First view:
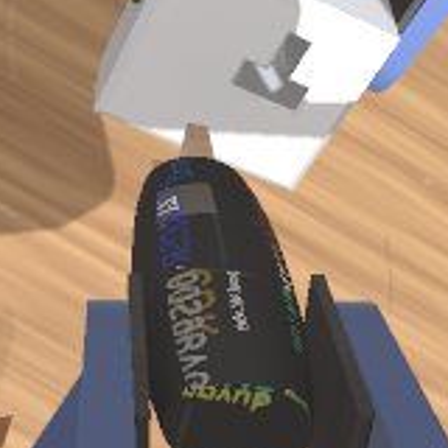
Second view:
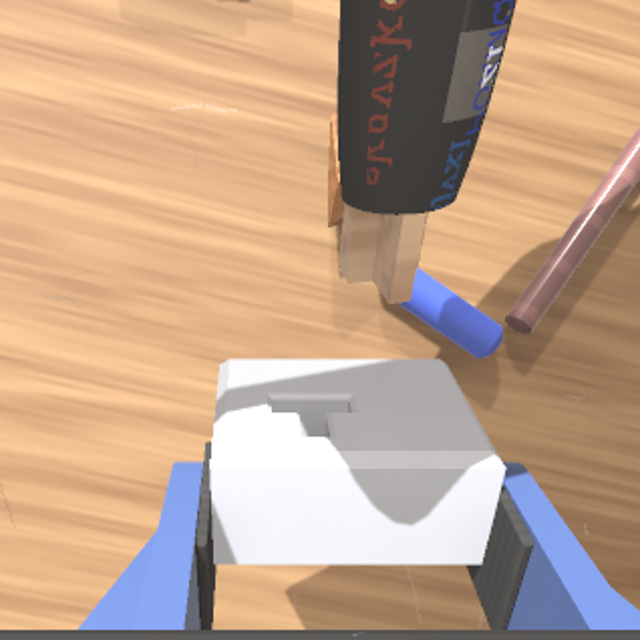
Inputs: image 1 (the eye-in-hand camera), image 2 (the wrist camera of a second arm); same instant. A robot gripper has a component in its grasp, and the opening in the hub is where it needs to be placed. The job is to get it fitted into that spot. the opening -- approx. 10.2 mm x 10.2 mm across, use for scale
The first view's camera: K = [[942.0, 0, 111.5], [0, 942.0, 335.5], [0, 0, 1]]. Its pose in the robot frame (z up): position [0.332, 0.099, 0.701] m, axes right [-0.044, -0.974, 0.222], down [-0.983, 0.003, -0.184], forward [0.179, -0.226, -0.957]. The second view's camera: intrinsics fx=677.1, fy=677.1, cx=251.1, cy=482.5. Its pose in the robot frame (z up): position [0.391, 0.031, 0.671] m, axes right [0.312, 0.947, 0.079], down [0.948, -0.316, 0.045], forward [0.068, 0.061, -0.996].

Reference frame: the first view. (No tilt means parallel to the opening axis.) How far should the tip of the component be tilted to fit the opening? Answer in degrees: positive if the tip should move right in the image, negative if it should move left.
+6°
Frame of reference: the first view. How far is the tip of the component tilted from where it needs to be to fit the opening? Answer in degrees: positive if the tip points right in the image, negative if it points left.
-6°
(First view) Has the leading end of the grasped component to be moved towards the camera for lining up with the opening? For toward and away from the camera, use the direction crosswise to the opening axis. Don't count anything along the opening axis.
Yes
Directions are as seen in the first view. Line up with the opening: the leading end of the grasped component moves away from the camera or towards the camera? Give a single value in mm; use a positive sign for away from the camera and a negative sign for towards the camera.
-4
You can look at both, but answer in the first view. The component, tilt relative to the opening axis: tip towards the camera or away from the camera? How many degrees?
9° away
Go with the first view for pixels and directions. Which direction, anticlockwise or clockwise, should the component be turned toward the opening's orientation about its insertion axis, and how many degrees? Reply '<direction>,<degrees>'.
clockwise,13
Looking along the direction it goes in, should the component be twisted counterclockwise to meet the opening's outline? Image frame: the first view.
No.
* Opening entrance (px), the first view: (282, 70)
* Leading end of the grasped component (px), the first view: (188, 155)
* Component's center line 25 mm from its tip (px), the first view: (205, 249)
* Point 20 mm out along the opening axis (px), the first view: (291, 153)
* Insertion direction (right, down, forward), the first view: [0.07, -0.71, 0.70]
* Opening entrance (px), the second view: (313, 414)
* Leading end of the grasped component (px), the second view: (385, 284)
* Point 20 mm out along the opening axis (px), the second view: (322, 251)
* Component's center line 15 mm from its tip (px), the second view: (404, 161)
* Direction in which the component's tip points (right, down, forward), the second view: [0.00, 0.70, 0.71]
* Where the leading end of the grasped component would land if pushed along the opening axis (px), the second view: (375, 378)
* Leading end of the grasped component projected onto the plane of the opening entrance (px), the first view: (190, 103)
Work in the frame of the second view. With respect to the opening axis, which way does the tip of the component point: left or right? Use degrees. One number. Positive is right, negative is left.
-1
